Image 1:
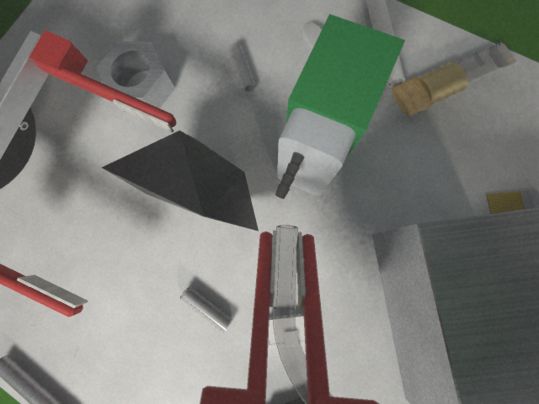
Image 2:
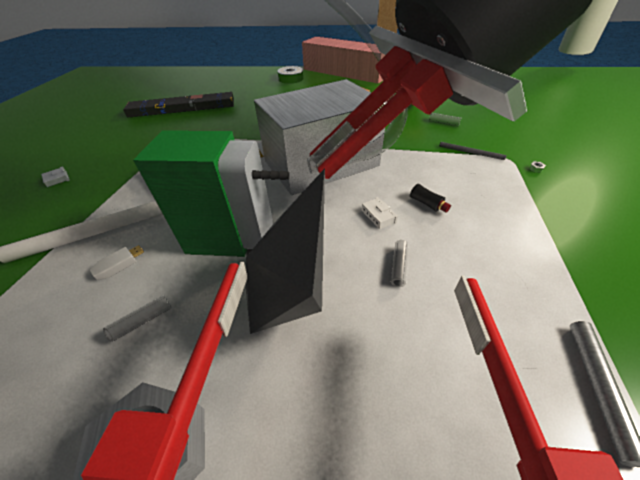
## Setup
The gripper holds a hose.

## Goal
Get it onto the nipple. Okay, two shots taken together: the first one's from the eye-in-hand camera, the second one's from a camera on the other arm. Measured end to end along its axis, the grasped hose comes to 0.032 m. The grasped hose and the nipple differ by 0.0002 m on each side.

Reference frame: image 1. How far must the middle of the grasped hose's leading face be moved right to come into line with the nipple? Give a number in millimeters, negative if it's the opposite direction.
-8.1
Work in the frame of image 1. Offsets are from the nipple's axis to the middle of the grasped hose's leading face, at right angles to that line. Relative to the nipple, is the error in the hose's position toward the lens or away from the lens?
Toward the lens
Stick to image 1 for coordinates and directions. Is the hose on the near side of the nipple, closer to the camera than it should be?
Yes
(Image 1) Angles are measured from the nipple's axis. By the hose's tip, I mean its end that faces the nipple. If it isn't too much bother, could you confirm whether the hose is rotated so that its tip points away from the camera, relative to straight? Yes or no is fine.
Yes
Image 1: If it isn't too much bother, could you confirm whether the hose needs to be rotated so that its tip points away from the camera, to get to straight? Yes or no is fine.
No
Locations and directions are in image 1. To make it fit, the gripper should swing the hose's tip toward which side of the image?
Right
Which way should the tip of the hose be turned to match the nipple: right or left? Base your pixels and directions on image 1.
Right
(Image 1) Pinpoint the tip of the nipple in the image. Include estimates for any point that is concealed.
[279, 196]
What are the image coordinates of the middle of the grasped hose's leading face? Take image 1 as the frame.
[287, 226]
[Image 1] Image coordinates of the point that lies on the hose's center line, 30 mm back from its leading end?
[284, 302]
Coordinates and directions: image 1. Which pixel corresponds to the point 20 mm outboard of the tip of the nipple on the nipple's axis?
[259, 239]
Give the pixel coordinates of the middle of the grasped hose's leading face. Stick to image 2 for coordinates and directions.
[309, 166]
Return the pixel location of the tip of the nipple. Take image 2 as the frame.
[289, 175]
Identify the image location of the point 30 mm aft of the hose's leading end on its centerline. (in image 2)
[358, 154]
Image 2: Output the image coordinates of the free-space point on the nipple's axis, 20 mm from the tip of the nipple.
[325, 176]
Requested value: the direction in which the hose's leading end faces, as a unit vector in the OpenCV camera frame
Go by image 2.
[-0.95, 0.27, -0.14]
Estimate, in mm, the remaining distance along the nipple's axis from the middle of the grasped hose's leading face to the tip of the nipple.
10.5 mm
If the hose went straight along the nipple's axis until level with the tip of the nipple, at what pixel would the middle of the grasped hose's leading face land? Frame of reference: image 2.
[291, 165]
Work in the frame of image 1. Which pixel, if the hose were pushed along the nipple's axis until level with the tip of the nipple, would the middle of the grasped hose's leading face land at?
[297, 204]
